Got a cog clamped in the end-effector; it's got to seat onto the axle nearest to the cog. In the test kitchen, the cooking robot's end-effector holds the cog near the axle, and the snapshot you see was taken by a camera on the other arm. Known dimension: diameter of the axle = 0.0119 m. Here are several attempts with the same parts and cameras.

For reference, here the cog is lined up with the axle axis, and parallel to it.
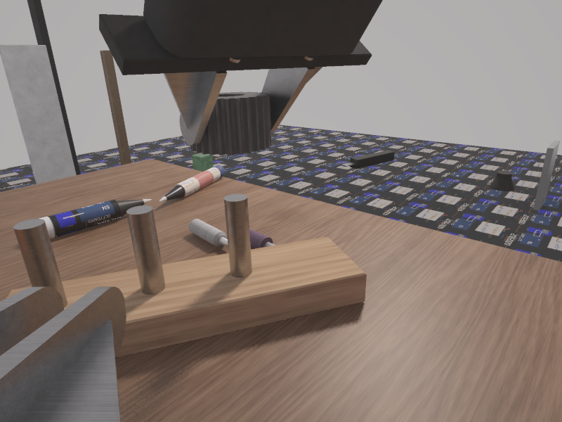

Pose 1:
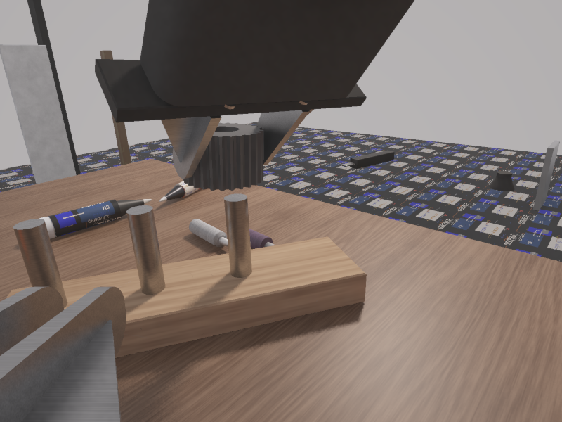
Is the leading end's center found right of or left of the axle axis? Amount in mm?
5.0 mm left
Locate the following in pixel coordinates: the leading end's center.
[223, 178]
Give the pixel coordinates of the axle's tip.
[235, 197]
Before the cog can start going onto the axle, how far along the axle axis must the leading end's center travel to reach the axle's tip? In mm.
11.8 mm

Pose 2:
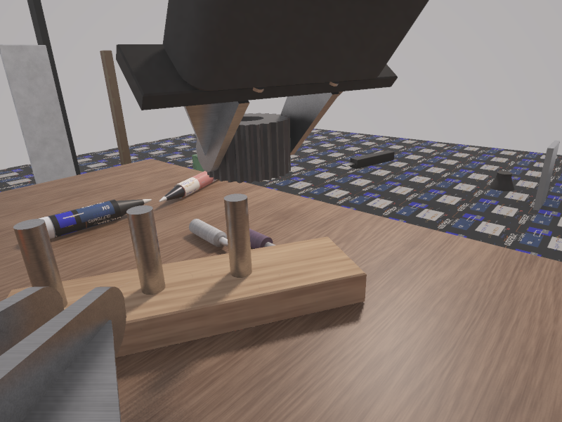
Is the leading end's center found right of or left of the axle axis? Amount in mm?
7.5 mm right
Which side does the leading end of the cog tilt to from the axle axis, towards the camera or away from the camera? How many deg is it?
0°
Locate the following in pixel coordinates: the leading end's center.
[249, 170]
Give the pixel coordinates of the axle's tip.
[235, 197]
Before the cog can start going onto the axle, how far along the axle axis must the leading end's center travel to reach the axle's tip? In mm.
17.0 mm

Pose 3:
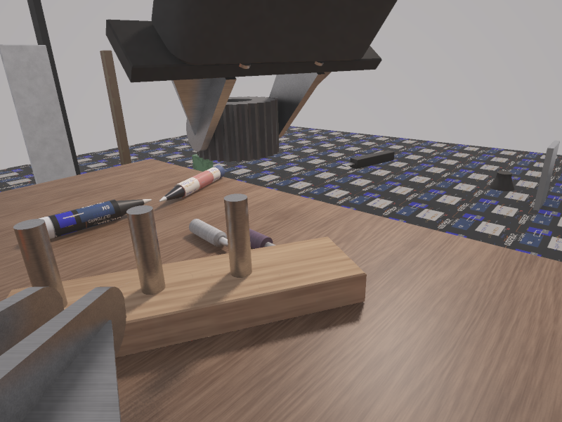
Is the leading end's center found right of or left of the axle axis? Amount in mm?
3.1 mm right
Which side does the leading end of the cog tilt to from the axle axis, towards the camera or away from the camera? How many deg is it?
0°
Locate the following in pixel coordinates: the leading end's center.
[238, 151]
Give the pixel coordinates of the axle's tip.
[235, 197]
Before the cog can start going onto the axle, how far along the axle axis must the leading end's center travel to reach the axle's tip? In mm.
24.2 mm
